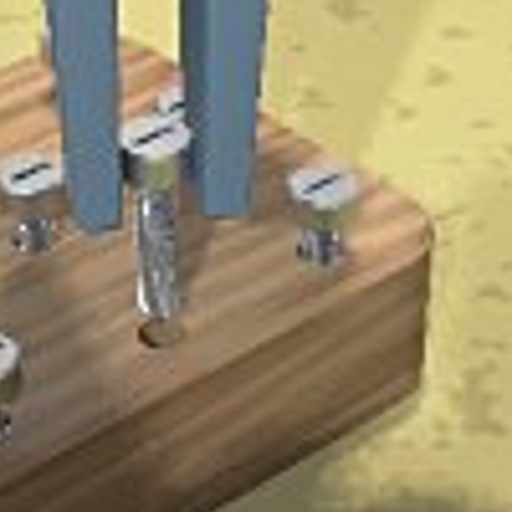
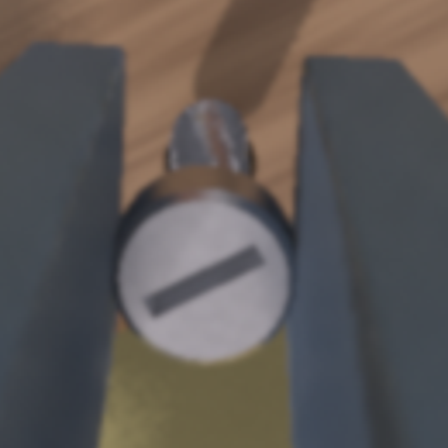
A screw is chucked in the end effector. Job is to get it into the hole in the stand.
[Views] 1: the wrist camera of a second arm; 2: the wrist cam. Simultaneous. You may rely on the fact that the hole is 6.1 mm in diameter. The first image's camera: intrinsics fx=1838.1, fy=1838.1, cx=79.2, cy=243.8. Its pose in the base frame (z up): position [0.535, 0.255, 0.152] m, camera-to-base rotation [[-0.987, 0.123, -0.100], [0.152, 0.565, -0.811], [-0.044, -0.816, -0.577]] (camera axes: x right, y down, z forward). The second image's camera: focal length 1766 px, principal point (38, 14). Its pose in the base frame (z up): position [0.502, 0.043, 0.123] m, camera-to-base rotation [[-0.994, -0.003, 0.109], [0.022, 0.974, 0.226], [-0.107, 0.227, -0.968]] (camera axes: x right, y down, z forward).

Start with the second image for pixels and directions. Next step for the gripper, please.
Move the screw 3 mm away from the viewer. Then slide it straight in.
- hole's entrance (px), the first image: (162, 333)
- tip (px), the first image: (158, 308)
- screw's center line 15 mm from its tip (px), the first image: (156, 207)
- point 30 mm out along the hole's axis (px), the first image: (157, 126)
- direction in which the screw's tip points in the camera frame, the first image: [0.04, 0.82, 0.58]
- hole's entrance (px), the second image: (210, 164)
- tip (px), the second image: (209, 135)
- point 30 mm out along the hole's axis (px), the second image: (202, 352)
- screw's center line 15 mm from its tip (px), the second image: (206, 213)
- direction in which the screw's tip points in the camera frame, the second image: [0.11, -0.23, 0.97]
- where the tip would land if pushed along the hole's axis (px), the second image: (210, 126)
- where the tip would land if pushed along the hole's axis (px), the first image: (158, 321)
